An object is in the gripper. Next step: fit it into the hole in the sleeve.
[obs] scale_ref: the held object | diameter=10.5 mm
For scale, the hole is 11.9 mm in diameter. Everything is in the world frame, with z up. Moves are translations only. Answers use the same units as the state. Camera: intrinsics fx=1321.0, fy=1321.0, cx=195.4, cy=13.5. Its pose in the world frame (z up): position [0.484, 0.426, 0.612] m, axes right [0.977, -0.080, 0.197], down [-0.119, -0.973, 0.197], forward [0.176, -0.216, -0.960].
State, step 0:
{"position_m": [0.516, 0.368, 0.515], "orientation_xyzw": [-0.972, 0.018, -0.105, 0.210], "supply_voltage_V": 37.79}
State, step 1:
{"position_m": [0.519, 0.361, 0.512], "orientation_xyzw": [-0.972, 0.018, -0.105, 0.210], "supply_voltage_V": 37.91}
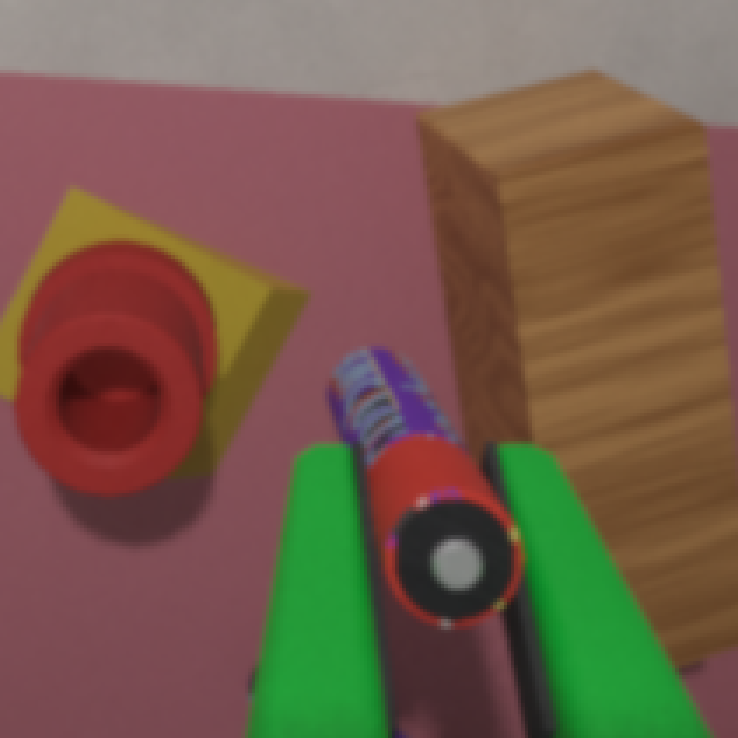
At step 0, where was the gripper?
[0.516, 0.368, 0.515]
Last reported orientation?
[-0.972, 0.018, -0.105, 0.210]
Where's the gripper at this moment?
[0.519, 0.361, 0.512]
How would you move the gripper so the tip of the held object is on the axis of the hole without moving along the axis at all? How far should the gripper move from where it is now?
[-0.029, -0.001, -0.005]
